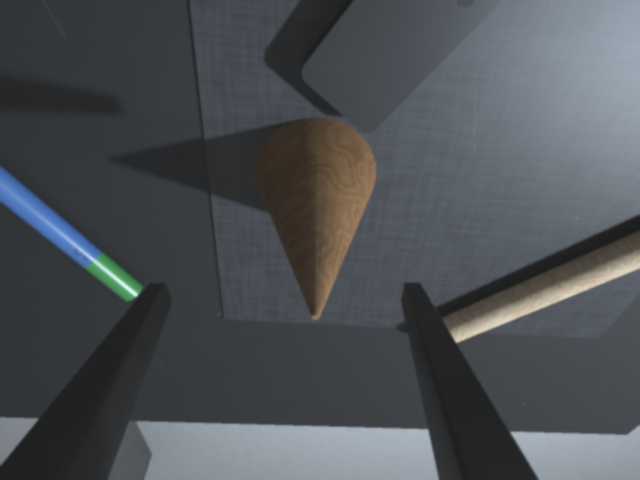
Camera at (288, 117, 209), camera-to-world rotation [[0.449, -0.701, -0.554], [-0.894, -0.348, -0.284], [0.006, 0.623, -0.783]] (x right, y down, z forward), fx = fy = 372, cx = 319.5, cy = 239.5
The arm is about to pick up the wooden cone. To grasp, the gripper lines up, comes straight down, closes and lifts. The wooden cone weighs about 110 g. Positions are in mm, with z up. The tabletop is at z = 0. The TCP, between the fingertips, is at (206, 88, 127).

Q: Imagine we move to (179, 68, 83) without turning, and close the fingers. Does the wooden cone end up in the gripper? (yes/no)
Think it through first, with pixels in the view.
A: Open fingertips: (229, 271) and (388, 271)
Their height above the table: 83 mm
Way in: clear.
The fingers overlap it by 31 mm from their tips.
Width at the pads: 22 mm
Once gripped, the pads press on it about 20° from head-on.
Weight: about 110 g
Center of mass: (316, 201), 4 mm horizontally from the middle of where it's gripped
The pads can hold that.
Answer: yes

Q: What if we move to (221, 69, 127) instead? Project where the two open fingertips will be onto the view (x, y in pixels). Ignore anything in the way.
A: (241, 281) and (479, 280)

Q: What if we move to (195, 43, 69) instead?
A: (293, 247) and (444, 247)

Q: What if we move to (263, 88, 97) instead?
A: (244, 95) and (494, 95)

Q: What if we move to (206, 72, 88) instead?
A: (237, 234) and (417, 233)
